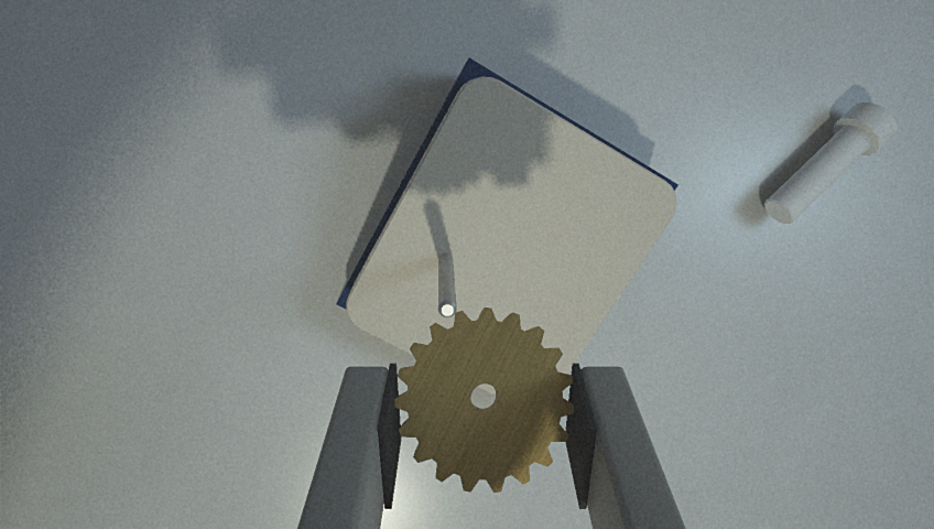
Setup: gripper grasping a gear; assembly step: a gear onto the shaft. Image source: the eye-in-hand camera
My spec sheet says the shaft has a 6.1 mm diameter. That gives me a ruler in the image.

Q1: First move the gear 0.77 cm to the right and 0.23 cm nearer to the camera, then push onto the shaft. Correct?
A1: No. That move goes the wrong way. Swing the gear's back end 25 degrees further from the camera, pivoting on its leading end. Move the gear 0.77 cm to the left and 0.23 cm nearer to the camera. Then guide it straight on.
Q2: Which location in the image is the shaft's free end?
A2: (447, 310)
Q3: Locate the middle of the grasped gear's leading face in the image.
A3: (482, 394)
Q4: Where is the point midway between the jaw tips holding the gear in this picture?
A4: (483, 401)
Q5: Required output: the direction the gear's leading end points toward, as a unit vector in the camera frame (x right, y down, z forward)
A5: [-0.03, 0.14, 0.99]
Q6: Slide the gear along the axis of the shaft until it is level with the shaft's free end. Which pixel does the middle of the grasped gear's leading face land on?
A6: (471, 314)
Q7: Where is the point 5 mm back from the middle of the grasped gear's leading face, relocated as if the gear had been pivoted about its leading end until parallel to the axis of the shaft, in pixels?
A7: (484, 405)
